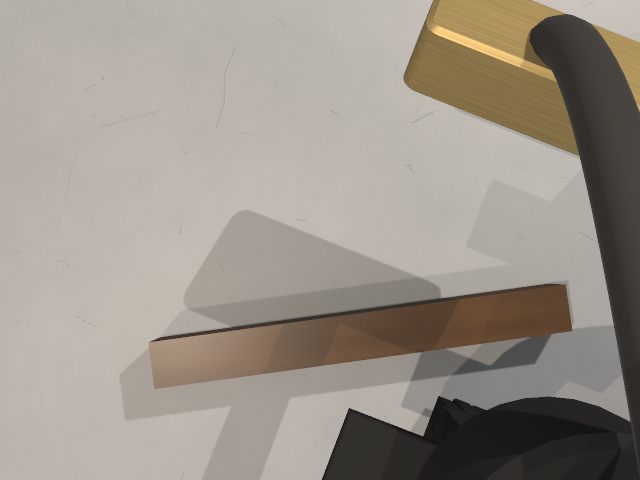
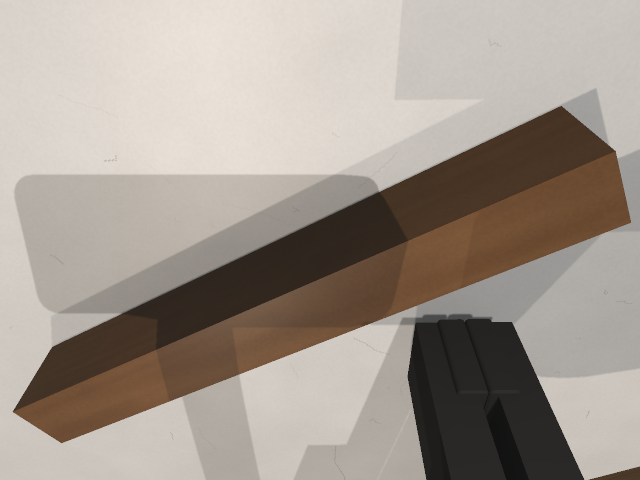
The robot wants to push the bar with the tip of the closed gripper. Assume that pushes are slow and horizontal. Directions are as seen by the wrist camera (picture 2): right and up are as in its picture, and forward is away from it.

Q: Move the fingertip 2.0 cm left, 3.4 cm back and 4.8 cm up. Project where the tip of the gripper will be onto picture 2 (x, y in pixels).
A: (408, 162)

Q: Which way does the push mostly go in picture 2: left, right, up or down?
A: up

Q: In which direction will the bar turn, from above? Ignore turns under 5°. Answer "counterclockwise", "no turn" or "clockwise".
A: counterclockwise

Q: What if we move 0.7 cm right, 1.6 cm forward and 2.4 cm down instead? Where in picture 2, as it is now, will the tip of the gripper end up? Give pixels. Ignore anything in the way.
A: (465, 413)
